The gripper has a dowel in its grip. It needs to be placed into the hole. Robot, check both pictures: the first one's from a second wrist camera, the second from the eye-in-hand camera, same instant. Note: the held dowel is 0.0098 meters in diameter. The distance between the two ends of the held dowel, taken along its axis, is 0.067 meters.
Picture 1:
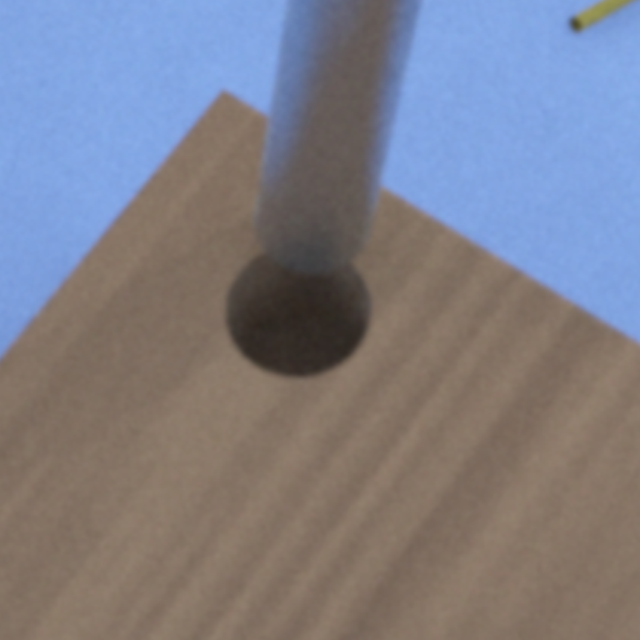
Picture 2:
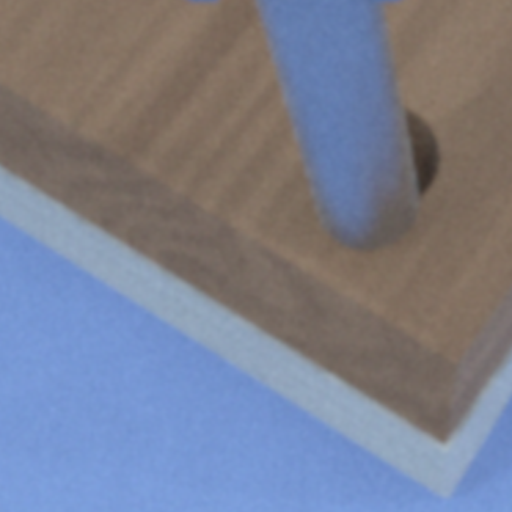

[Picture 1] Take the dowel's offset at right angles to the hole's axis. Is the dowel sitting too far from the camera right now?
Yes

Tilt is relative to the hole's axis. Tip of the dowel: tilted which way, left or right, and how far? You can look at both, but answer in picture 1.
7° to the left

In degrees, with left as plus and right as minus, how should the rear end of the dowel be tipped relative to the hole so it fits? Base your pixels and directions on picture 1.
+7°

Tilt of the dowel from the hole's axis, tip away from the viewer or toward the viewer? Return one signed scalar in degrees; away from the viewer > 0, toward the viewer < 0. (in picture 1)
-3

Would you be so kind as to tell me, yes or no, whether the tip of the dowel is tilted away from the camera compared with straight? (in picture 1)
No

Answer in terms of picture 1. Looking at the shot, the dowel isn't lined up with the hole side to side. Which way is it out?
Right

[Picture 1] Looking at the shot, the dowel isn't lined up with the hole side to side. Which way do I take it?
Left
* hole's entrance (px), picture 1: (298, 309)
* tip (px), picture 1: (312, 221)
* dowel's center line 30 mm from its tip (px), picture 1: (351, 17)
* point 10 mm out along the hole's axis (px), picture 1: (294, 257)
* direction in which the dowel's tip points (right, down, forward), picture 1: [-0.12, 0.57, 0.81]
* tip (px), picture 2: (368, 202)
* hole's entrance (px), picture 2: (377, 155)
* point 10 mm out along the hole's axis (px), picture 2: (380, 105)
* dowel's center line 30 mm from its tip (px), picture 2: (334, 60)
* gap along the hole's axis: 3.0 mm
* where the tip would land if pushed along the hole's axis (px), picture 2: (367, 216)
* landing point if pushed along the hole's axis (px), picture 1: (313, 237)
